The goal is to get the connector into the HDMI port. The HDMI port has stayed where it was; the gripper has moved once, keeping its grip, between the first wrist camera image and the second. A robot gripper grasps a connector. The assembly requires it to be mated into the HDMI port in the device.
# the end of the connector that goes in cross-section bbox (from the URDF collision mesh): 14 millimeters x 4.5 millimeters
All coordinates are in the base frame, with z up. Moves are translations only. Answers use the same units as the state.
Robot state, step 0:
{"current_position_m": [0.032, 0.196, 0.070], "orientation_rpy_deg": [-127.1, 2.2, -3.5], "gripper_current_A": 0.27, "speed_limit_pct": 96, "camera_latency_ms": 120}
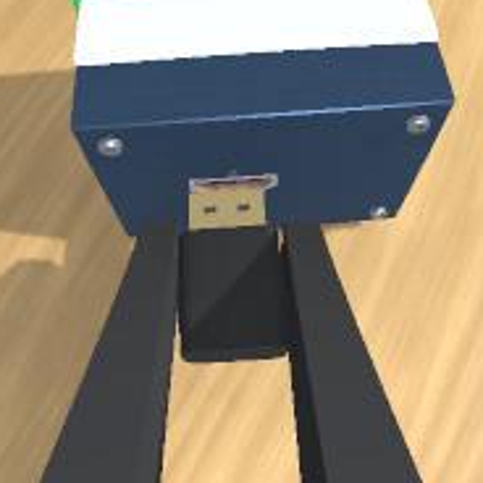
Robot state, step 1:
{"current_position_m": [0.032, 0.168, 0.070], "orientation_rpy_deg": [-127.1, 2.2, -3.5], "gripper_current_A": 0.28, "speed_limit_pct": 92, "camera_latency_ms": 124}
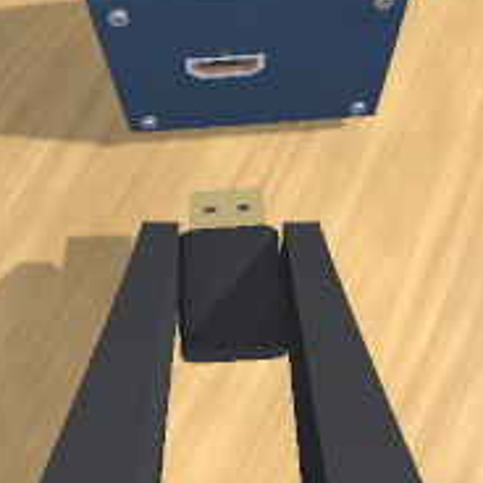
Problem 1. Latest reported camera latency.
124 ms
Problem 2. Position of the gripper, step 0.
[0.032, 0.196, 0.070]
